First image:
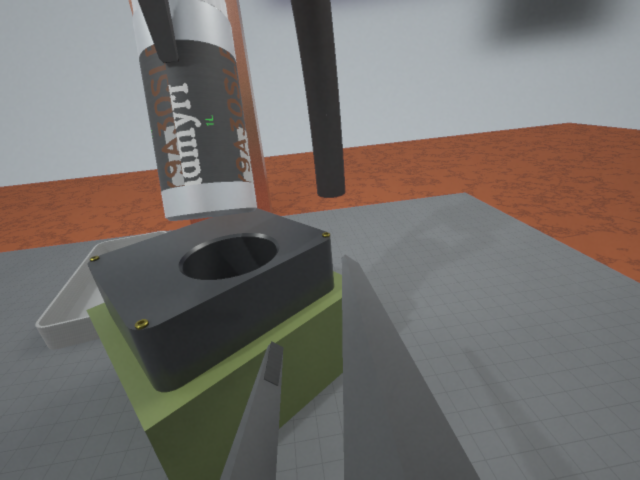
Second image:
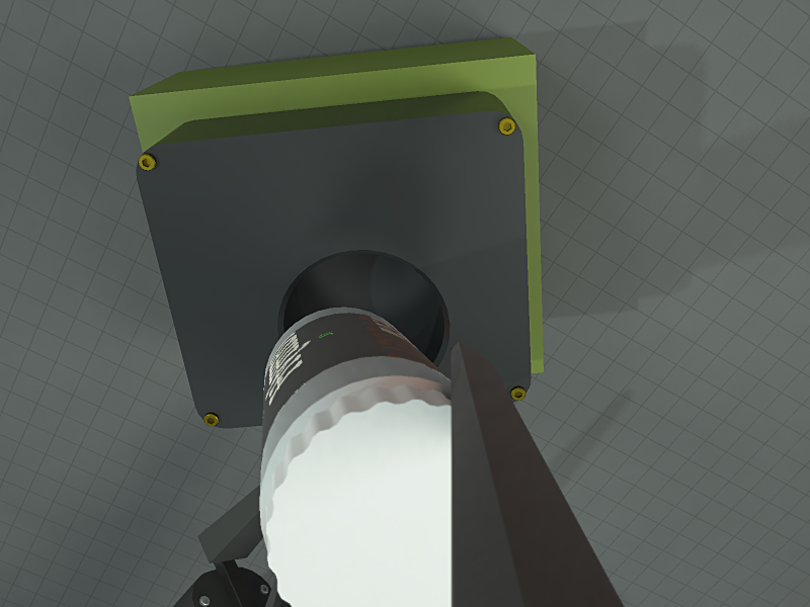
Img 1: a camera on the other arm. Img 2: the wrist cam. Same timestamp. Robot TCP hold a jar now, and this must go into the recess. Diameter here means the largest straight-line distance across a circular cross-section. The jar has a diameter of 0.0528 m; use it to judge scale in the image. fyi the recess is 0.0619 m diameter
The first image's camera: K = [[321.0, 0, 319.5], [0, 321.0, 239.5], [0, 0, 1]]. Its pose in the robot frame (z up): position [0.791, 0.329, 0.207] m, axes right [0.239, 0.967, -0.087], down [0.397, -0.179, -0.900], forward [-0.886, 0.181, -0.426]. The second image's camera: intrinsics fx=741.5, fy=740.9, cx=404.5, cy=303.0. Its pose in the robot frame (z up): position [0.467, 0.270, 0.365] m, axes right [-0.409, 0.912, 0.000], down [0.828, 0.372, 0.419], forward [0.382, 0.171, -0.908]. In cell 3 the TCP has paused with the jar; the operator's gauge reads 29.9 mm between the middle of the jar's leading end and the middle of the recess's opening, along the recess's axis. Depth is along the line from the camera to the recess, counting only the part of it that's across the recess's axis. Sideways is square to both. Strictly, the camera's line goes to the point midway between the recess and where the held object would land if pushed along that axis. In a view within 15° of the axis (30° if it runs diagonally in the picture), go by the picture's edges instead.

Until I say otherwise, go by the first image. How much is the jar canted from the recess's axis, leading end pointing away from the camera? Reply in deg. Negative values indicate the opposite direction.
-20

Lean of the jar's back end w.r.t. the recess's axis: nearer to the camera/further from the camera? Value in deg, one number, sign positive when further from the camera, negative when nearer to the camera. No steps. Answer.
20

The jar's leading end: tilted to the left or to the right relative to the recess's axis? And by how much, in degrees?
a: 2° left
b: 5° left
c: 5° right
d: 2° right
b

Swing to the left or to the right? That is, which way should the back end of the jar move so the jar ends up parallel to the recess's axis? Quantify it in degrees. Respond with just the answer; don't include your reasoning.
left, 5°

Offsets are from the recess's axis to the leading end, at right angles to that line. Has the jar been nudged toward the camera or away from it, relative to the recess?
Toward it

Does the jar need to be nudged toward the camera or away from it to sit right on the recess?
Away from it
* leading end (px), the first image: (213,216)
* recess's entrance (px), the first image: (230,253)
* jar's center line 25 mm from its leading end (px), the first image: (207,174)
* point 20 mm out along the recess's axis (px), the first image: (223,225)
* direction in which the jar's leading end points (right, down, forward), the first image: [0.12, 0.99, 0.09]
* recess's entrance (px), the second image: (363,330)
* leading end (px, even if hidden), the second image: (341,381)
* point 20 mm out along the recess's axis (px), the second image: (360,355)
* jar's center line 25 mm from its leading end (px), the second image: (348,399)
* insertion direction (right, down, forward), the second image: [0.00, -0.42, 0.91]
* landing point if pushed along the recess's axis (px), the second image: (347,341)
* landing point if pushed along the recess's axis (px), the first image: (224,259)
